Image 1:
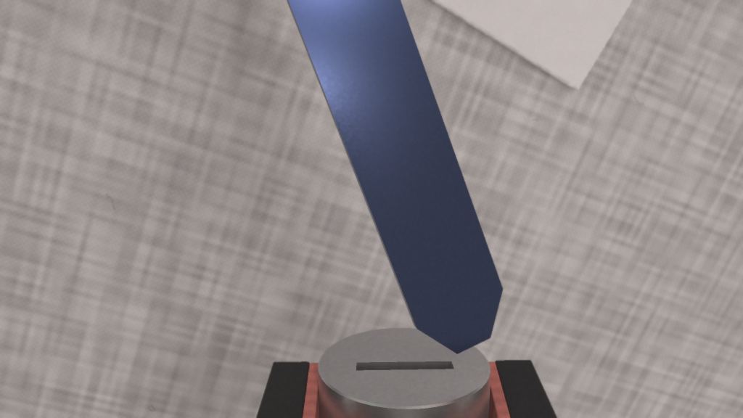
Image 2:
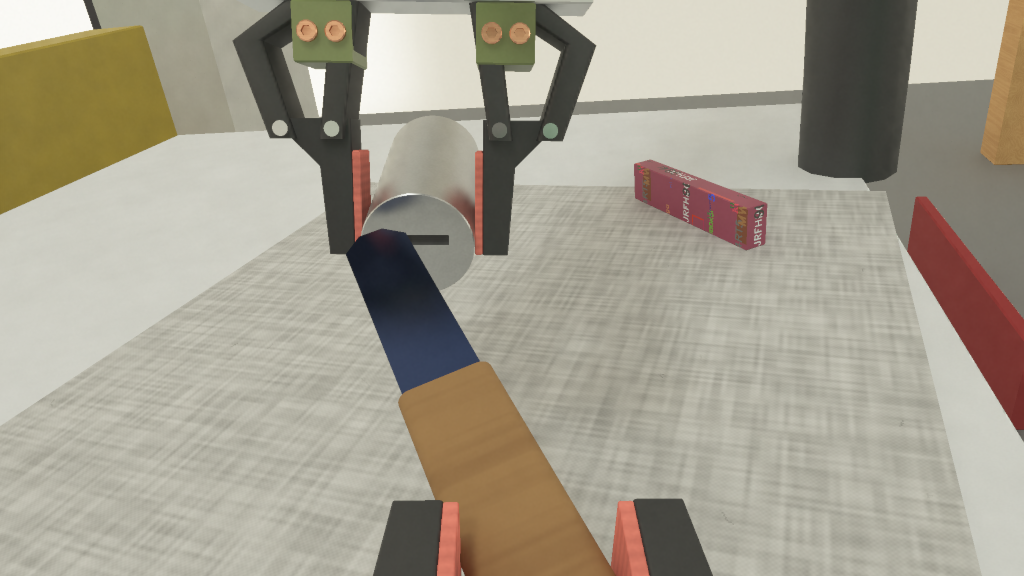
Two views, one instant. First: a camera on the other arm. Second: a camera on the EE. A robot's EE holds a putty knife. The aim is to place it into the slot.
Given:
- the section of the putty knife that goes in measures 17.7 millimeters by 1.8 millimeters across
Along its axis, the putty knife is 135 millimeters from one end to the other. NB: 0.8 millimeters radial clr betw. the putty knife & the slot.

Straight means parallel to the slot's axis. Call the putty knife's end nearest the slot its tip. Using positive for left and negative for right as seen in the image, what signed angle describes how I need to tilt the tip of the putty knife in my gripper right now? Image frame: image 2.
-19°

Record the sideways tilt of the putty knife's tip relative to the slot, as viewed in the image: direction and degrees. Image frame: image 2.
Left, 19°

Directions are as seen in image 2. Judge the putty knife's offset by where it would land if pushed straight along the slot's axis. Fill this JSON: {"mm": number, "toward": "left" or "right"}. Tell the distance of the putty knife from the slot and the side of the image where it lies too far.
{"mm": 13.5, "toward": "left"}

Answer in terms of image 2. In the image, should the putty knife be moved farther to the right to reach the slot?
Yes

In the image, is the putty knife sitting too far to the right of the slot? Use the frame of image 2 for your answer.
No

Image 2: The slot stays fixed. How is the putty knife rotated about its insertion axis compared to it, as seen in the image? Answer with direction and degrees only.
counterclockwise 12 degrees

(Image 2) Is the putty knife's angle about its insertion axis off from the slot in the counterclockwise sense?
Yes.

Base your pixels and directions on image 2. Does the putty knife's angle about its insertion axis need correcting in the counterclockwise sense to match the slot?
No.

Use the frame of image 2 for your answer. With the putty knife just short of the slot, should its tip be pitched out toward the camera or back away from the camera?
Out toward the camera

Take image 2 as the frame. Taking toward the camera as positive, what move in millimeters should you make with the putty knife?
-1.7 mm

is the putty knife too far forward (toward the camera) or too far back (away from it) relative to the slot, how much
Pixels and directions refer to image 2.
too far forward, 1.7 mm

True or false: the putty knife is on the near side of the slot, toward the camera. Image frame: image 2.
True
